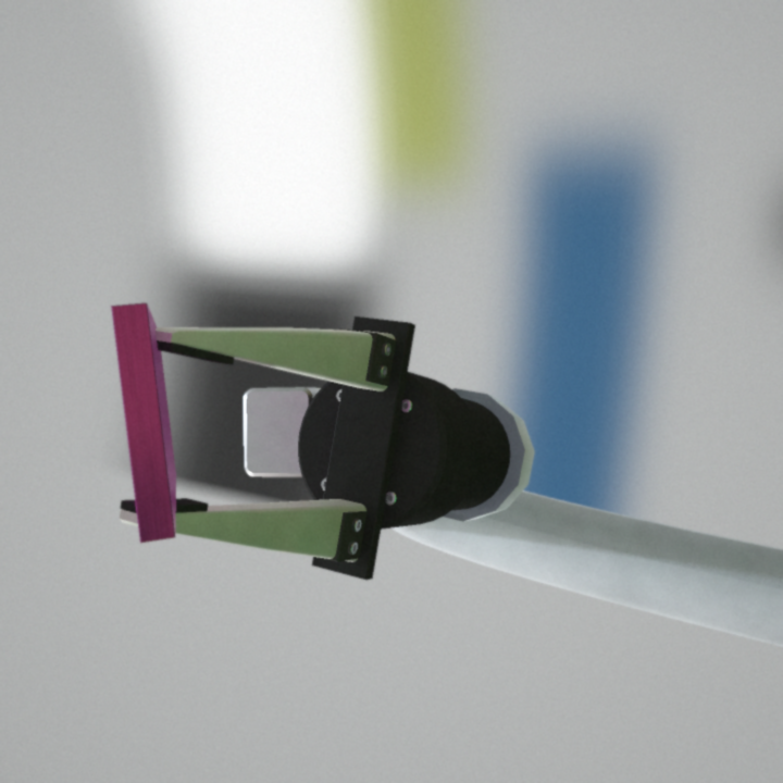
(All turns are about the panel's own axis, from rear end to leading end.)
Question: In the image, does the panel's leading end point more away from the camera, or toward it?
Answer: toward

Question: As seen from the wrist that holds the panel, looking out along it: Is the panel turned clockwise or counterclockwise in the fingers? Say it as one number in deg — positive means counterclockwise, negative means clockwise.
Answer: -16
